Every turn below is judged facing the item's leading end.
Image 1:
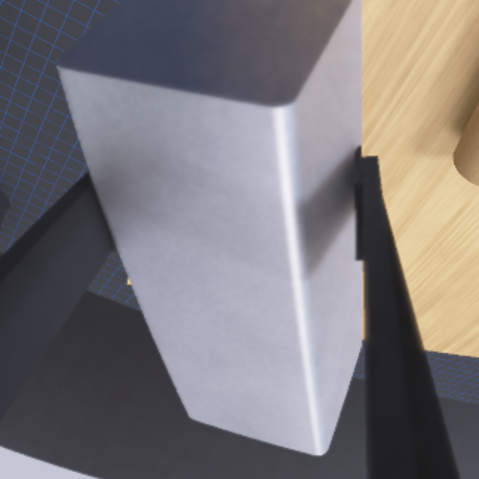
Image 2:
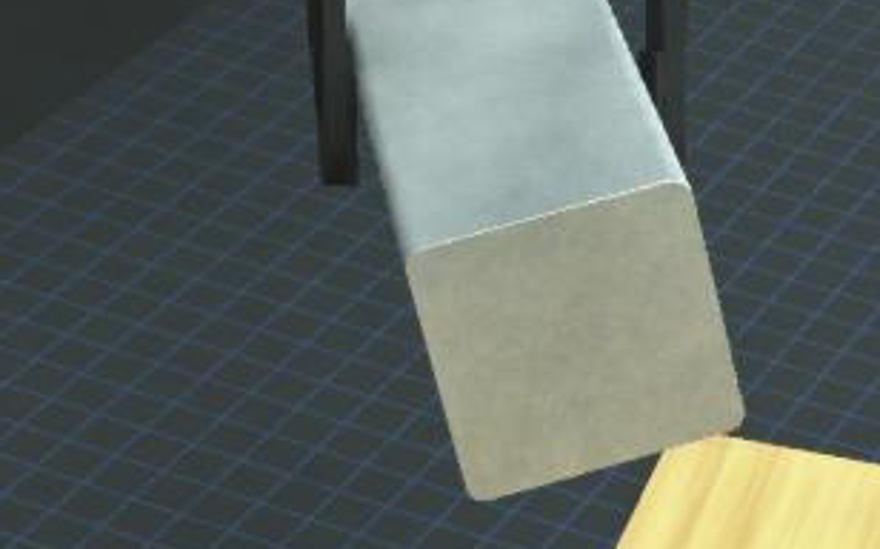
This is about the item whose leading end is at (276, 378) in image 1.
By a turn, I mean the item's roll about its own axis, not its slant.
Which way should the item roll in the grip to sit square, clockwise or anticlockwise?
clockwise
